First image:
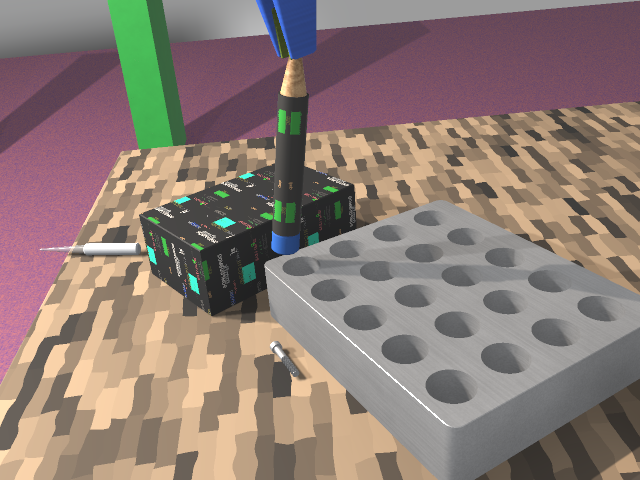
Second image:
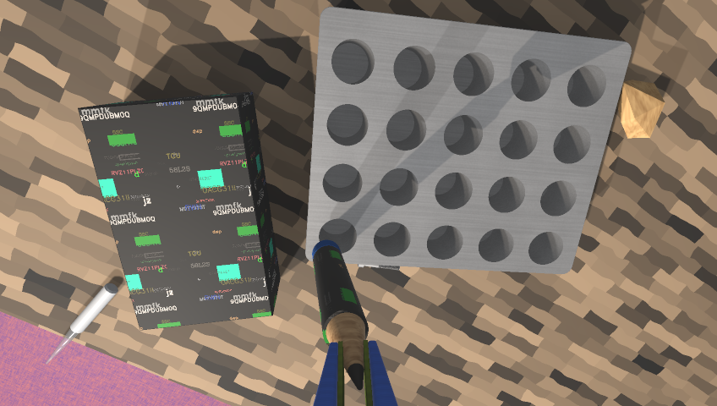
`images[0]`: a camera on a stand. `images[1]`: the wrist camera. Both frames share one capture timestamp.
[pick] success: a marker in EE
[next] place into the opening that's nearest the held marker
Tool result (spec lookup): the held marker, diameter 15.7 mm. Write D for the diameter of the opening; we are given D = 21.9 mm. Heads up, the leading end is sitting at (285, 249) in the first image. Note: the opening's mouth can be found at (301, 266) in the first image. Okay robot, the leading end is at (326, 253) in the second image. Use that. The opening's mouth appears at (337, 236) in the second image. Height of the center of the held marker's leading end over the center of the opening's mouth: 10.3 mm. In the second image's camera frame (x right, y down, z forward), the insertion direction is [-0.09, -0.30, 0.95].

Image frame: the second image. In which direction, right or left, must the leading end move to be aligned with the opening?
right
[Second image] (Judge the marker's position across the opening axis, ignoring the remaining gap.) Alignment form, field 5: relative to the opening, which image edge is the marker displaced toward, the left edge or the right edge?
Left edge
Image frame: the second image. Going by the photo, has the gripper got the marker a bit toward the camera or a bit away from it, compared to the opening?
A bit away from the camera, 5 mm.
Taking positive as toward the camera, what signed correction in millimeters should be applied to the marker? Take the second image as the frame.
+5 mm
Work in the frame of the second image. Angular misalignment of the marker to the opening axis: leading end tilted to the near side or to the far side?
far side
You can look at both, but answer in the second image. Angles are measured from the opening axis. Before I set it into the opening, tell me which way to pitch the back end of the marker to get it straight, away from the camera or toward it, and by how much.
Away from the camera by 7°
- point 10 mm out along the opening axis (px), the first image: (299, 250)
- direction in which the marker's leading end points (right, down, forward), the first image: [-0.07, 0.89, 0.45]
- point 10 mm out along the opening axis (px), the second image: (338, 243)
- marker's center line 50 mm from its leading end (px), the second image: (334, 287)
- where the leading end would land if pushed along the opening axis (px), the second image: (326, 245)
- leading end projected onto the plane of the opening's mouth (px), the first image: (286, 265)
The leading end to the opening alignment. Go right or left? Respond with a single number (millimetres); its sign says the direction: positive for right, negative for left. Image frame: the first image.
+8
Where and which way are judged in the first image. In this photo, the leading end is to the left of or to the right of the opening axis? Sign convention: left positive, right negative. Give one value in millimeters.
+8
